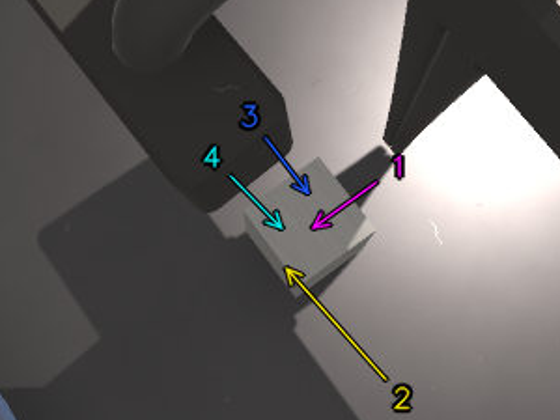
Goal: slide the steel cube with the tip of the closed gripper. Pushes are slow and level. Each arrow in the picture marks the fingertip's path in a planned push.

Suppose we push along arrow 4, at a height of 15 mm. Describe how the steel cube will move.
It slides, and turns counterclockwise by about 15° (seen from above).
